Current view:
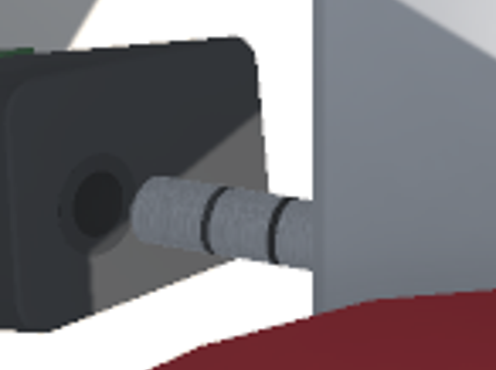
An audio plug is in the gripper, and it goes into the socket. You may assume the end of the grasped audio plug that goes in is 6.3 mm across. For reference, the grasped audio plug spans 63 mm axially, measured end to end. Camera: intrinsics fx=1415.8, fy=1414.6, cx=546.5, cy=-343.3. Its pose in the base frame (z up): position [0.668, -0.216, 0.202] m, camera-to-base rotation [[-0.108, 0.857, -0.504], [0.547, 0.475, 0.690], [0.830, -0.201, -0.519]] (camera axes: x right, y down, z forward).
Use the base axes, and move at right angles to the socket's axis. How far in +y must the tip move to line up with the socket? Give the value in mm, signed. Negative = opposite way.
+0.7
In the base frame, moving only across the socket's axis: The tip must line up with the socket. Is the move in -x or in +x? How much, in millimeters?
0.5 mm -x
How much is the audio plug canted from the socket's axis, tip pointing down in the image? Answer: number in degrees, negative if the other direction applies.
-7.4
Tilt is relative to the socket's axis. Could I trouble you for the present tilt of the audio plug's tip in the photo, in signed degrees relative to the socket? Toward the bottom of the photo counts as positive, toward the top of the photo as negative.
-7.4°
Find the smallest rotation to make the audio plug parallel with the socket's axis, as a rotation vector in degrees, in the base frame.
[15, -5, 0]
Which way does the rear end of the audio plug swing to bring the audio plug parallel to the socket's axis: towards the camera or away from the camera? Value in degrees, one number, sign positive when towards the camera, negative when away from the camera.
+14.3
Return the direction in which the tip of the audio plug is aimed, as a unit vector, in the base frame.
[-0.08, -0.26, -0.96]
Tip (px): [144, 207]
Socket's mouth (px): [98, 203]
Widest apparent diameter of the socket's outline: 67 px
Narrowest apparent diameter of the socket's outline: 49 px
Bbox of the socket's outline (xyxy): [72, 171, 123, 237]
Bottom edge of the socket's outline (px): [94, 237]
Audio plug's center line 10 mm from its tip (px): [227, 221]
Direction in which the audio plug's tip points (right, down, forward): [-0.93, 0.00, 0.36]
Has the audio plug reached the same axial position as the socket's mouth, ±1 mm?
No
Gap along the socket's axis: 8.1 mm
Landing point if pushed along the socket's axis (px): [91, 207]
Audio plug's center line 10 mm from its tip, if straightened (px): [213, 207]
